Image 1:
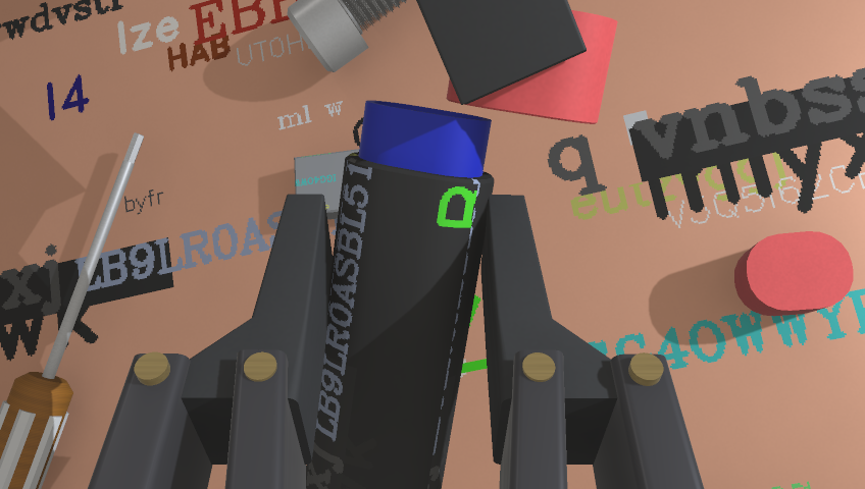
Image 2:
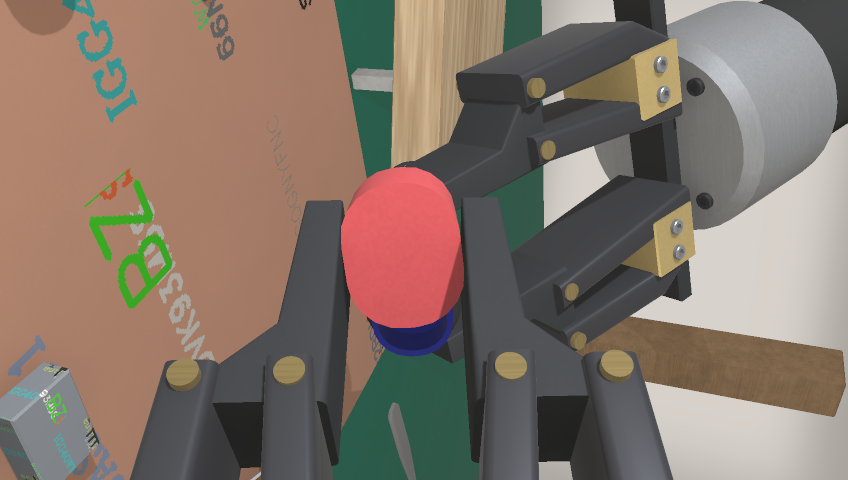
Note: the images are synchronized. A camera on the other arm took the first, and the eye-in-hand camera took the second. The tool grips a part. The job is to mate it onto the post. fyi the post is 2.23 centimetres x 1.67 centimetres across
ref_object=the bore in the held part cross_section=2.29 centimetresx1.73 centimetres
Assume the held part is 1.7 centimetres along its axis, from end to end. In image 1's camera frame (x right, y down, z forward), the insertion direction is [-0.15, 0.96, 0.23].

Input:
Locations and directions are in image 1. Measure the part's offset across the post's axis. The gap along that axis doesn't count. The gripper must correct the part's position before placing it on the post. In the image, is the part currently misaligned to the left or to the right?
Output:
To the right

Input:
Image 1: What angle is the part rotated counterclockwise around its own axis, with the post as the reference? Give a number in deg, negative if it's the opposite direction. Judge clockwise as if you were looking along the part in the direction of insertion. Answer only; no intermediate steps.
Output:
6

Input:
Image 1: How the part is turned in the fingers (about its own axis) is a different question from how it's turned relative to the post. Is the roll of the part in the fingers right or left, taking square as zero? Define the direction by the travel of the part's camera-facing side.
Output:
right

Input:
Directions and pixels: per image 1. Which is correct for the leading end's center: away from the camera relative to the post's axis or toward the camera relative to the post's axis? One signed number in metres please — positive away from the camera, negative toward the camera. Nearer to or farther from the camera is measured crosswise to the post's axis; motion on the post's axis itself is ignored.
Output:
-0.0011

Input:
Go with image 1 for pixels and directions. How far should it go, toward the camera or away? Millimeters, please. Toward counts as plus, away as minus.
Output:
-1.1 mm

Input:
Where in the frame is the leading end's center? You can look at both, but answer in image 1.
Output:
x=521, y=111

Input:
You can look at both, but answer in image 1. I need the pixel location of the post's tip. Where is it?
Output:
x=429, y=110

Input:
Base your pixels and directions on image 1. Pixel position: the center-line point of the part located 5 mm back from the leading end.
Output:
x=526, y=82

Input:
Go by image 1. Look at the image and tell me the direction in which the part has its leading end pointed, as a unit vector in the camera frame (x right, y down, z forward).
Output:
[-0.15, 0.96, 0.23]

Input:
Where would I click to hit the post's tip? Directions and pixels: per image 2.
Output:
x=412, y=305

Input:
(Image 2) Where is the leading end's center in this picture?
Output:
x=404, y=233

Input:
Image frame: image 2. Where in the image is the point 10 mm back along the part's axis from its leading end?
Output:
x=403, y=246

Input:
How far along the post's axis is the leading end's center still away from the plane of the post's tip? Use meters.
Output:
0.0023 m

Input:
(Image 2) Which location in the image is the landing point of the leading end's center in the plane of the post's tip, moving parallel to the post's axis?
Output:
x=404, y=230

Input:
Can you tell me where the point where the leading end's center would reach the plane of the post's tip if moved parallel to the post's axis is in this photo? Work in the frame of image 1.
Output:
x=518, y=124

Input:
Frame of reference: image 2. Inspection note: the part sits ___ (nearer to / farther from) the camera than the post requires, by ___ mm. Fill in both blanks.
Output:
Nearer to, 15.8 mm

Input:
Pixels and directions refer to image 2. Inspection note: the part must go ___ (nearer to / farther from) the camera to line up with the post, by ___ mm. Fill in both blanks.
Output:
Farther from, 15.8 mm
